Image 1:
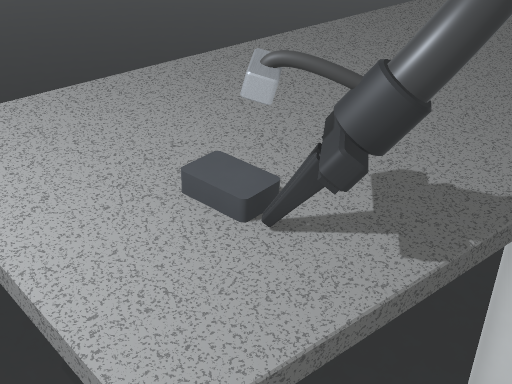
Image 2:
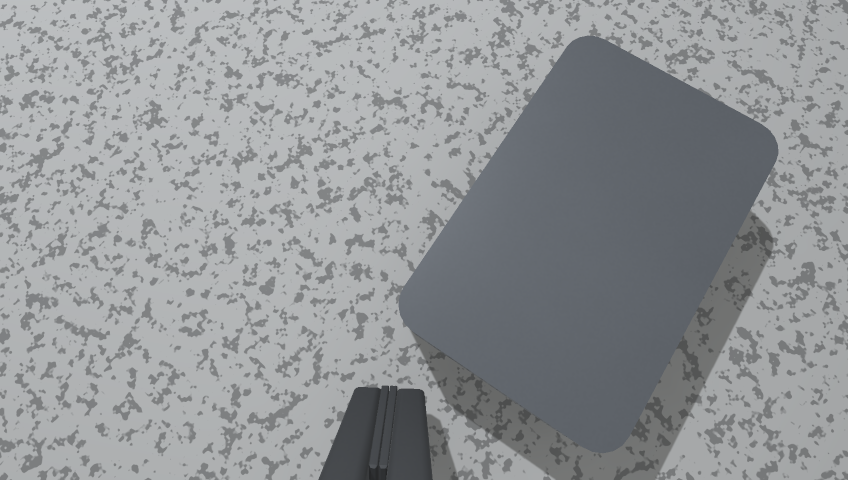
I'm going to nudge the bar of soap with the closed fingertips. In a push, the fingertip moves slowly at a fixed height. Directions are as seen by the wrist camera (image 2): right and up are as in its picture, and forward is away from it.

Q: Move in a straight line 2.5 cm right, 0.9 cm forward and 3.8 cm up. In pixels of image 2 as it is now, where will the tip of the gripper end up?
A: (482, 250)

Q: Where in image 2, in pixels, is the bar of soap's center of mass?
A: (577, 235)

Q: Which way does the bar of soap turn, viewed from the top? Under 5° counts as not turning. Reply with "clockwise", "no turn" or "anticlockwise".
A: clockwise

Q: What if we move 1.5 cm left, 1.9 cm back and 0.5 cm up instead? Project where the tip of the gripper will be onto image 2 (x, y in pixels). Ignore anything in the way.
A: (313, 407)

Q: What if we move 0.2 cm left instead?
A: (380, 401)

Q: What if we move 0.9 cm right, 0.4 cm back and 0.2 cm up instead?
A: (424, 397)
